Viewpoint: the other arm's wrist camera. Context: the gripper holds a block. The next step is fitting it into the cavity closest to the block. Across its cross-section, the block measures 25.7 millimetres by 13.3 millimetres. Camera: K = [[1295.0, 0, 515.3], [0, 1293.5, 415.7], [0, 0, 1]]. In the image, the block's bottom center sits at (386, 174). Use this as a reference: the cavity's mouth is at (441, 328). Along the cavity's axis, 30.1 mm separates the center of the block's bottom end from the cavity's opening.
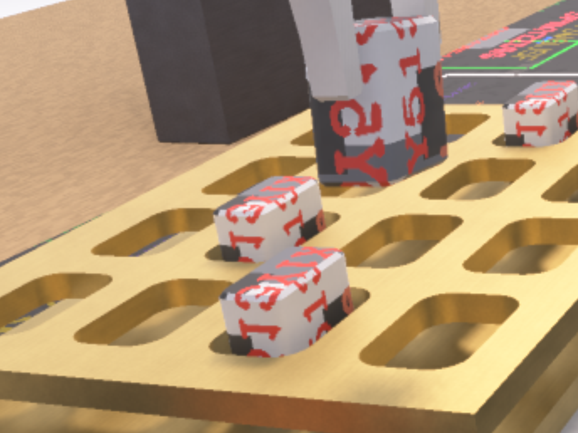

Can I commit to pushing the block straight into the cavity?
No. Swing the block's upper end 3 degrees left and 7 degrees to the near side, pivoting on its bottom. Twist it 4 degrees clockwise, as seen from its upper end. Move the block 5.4 mm right and 4.5 mm to the far side. Then push it straight in.
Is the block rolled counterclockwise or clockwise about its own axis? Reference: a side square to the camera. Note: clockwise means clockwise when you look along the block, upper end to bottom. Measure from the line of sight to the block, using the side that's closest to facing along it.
clockwise
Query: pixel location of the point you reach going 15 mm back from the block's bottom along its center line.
(377, 79)
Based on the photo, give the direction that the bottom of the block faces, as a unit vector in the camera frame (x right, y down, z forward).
[0.06, 0.94, 0.34]
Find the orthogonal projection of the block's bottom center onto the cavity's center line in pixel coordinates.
(417, 162)
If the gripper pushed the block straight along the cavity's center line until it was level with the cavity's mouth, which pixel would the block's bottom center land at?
(412, 342)
